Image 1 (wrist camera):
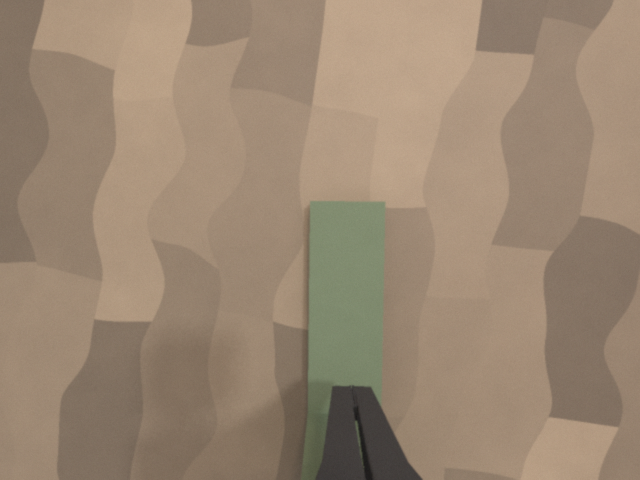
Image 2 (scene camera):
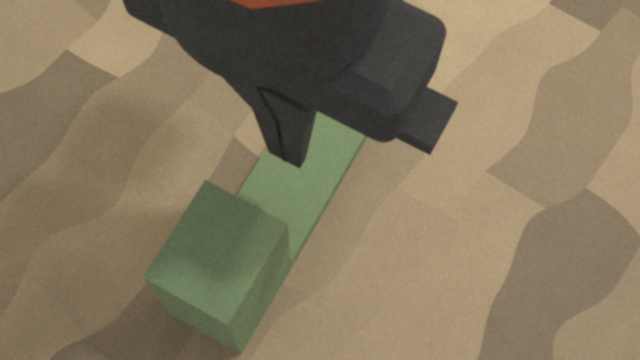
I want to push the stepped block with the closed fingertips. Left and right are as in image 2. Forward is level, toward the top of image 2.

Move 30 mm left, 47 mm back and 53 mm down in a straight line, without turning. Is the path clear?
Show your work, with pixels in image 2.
Path of the gripper's tip: (287, 156) to (221, 301)
Height above the table: 46 mm to -7 mm
After 33 mm, a finger hits the stepped block at (240, 198).
Answer: No
